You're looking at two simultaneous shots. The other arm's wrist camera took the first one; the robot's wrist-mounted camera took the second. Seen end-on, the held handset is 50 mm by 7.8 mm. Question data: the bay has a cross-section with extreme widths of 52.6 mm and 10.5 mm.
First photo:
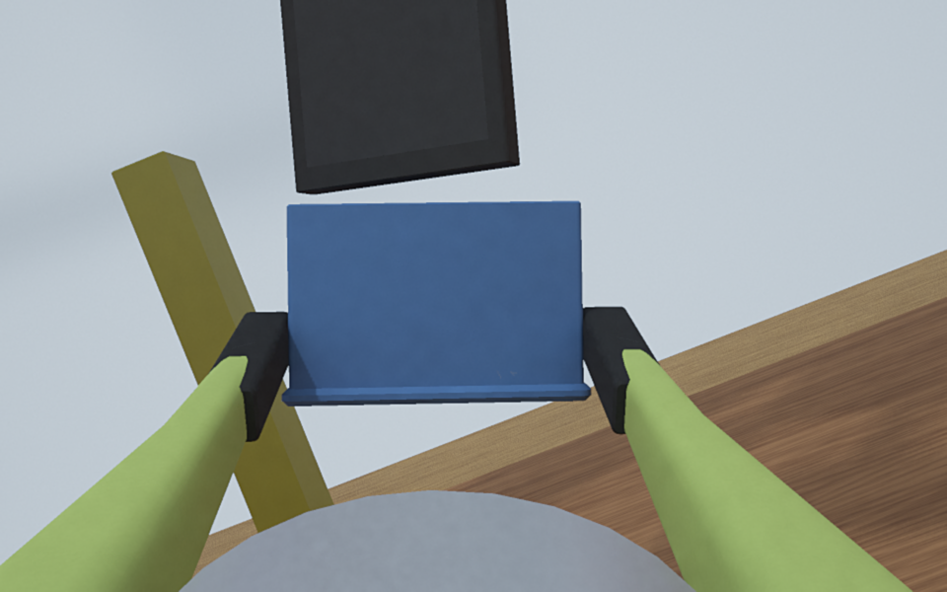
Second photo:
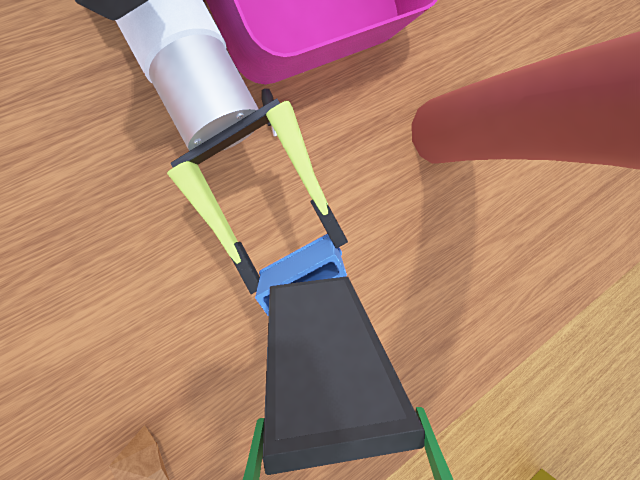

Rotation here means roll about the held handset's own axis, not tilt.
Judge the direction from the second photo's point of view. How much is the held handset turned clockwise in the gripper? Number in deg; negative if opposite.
0
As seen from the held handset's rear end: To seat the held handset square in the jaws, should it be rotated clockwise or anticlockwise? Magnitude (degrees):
0°
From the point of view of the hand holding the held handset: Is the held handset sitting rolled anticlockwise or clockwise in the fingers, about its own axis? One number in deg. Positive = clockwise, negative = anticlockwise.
0
